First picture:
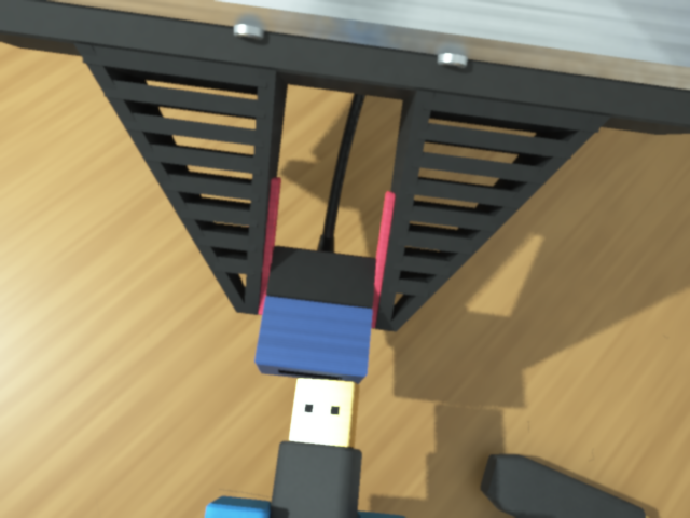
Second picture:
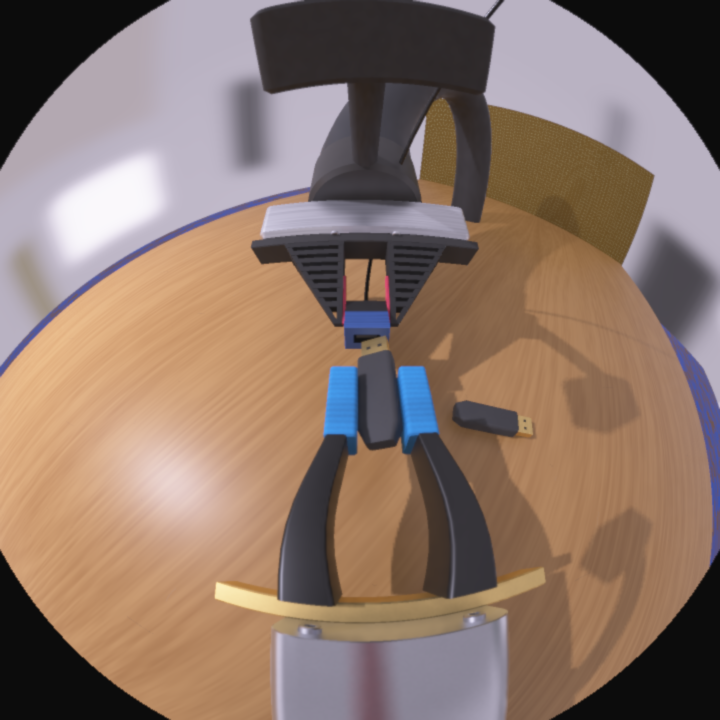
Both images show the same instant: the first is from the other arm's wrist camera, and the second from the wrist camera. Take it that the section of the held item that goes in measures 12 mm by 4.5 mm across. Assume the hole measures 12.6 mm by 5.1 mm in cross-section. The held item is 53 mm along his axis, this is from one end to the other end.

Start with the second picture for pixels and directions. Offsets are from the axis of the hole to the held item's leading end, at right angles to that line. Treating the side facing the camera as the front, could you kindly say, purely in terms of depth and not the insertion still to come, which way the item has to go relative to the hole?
Toward the front
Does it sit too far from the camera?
Yes.
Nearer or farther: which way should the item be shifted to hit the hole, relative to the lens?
Nearer
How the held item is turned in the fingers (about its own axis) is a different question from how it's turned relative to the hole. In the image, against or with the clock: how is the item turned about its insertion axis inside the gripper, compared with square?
against the clock
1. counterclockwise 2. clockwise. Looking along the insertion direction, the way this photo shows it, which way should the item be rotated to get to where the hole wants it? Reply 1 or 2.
2
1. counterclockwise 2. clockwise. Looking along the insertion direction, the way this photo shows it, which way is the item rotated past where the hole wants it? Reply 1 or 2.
1
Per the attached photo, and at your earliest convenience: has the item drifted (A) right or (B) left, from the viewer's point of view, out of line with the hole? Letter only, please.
A
